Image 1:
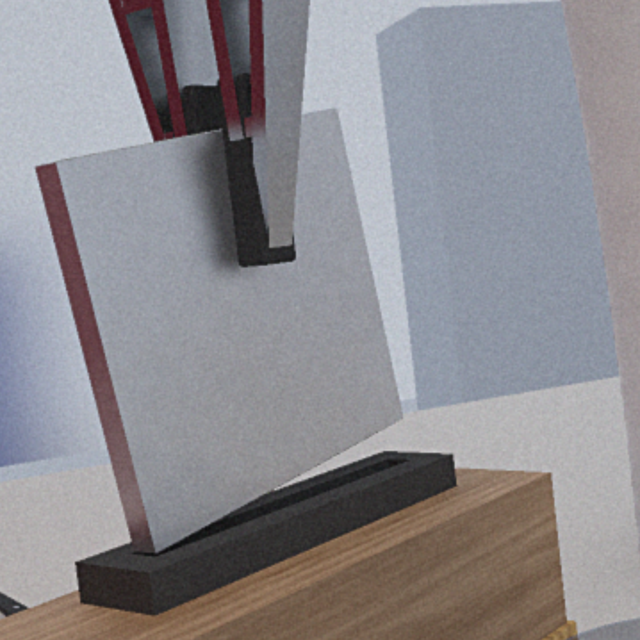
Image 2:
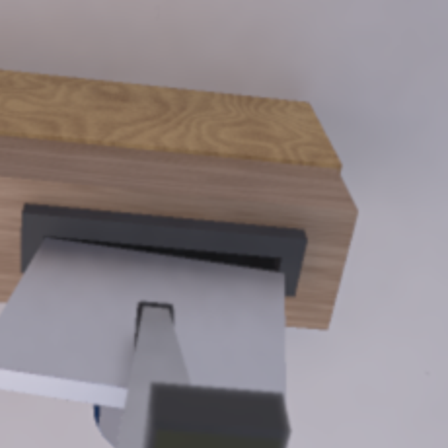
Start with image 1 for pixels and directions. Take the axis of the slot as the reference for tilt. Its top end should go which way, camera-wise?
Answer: Away from the camera.

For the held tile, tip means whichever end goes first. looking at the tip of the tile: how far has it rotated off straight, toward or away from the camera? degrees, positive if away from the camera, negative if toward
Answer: +4°

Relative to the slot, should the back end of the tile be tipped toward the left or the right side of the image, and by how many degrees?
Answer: Toward the right side, 6 degrees
